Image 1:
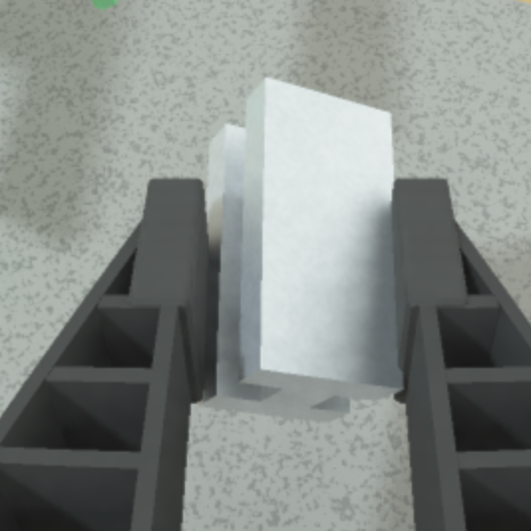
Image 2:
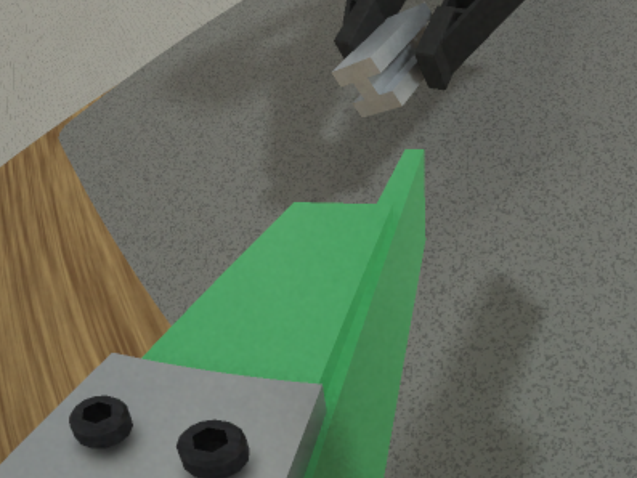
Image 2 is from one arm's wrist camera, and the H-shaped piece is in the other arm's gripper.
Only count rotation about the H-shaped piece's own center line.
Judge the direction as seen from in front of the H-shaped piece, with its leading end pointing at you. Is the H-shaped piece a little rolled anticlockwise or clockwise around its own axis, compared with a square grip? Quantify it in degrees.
anticlockwise, 27°
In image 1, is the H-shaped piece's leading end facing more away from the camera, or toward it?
away
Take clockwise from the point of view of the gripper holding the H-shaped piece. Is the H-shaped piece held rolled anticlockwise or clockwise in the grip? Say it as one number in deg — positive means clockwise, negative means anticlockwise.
27
